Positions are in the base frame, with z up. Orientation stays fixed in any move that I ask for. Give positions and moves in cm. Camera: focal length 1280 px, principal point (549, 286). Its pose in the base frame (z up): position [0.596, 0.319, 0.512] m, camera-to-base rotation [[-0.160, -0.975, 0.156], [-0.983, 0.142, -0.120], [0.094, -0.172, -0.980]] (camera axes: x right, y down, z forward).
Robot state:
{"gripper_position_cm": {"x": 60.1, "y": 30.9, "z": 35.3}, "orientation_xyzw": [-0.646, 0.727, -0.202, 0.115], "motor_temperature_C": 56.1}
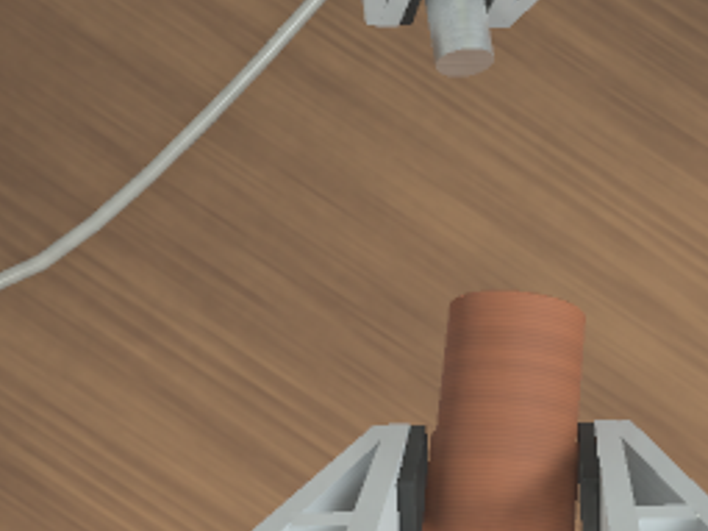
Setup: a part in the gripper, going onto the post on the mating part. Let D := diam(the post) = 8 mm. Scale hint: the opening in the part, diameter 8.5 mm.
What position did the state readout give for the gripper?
{"x": 60.1, "y": 30.9, "z": 35.3}
